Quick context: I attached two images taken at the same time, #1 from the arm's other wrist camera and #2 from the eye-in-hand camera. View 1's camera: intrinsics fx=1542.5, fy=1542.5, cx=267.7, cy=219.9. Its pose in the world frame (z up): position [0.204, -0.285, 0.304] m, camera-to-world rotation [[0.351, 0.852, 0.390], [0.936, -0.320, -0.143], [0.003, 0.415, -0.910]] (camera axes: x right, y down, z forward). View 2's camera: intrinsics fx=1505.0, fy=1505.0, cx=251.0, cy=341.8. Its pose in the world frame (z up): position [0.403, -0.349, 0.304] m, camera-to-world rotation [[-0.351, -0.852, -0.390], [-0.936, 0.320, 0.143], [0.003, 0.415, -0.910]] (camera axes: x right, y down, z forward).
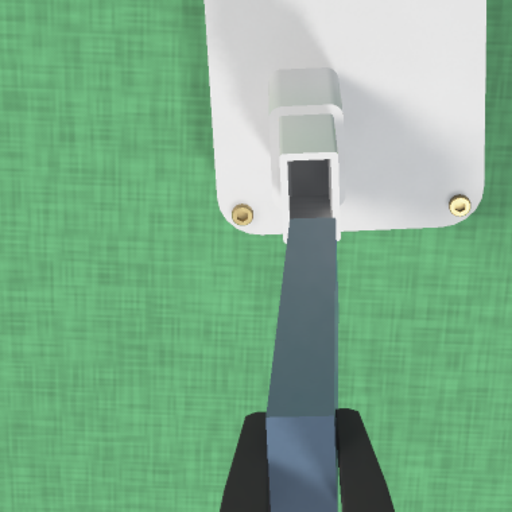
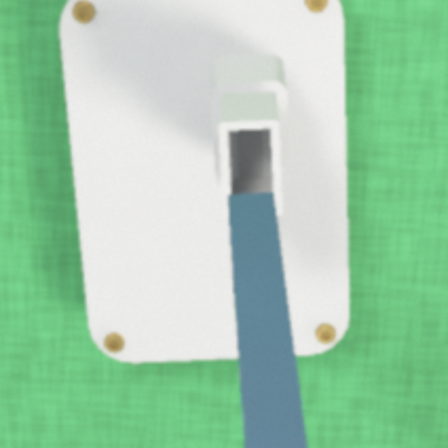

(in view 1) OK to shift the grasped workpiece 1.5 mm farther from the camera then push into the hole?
Not yet. Tilt the grasped workpiece's tail end 9.7° farther from the camera, pivoting on its leading end. Then make that move, and push it straight in.
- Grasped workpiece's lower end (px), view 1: (314, 261)
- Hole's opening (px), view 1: (310, 198)
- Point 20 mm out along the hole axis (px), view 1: (313, 242)
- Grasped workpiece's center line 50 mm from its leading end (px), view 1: (308, 360)
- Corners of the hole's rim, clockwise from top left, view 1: (287, 160), (330, 159), (333, 235), (290, 236)
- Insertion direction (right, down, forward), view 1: [0.00, -0.42, 0.91]
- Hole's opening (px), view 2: (250, 169)
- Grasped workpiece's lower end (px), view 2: (252, 233)
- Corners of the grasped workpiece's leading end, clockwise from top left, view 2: (226, 194), (274, 191), (277, 271), (231, 274)
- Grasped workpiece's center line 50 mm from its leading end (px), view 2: (270, 407)
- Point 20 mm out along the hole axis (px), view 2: (251, 205)
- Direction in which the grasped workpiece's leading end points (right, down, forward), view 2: [-0.05, -0.56, 0.83]
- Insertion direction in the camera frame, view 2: [0.00, -0.42, 0.91]
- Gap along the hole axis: 30.7 mm
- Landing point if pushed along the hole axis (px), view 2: (251, 177)
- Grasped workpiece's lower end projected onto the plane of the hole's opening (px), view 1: (309, 191)
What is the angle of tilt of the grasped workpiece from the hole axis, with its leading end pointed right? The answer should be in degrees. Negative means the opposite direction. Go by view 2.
-2.6
